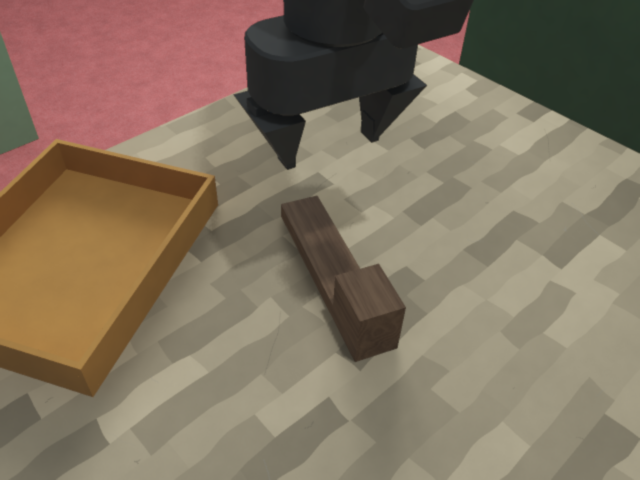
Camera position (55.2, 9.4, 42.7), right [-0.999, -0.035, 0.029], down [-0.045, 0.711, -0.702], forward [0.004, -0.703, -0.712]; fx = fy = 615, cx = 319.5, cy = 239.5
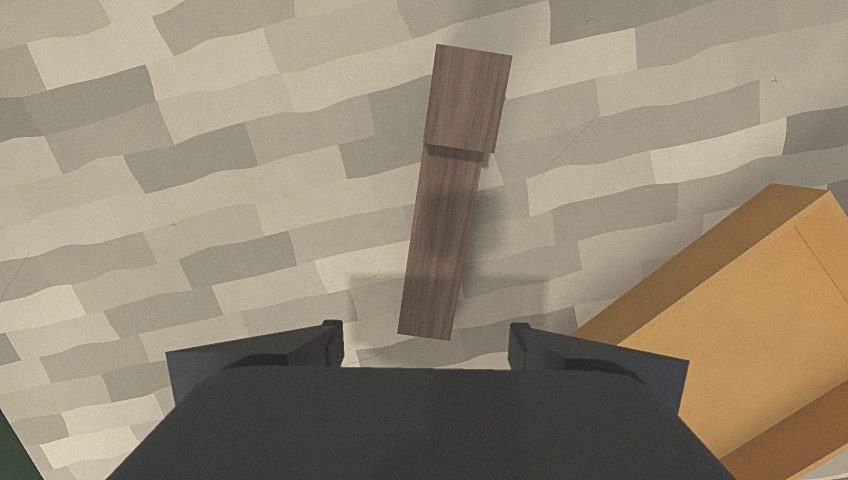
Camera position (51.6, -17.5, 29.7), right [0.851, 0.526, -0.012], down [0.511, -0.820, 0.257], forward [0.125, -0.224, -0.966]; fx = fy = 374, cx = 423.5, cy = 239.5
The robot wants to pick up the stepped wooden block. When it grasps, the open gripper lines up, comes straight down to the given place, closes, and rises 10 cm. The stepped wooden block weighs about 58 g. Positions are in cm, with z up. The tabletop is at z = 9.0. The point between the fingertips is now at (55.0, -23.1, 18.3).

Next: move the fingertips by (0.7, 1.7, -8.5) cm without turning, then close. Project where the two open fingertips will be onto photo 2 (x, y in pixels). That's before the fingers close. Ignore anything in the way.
(403, 243) and (504, 245)

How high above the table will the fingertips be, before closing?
0.8 cm

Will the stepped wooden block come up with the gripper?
Yes.

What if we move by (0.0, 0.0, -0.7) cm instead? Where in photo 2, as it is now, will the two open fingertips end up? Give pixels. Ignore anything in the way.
(348, 329) and (504, 331)
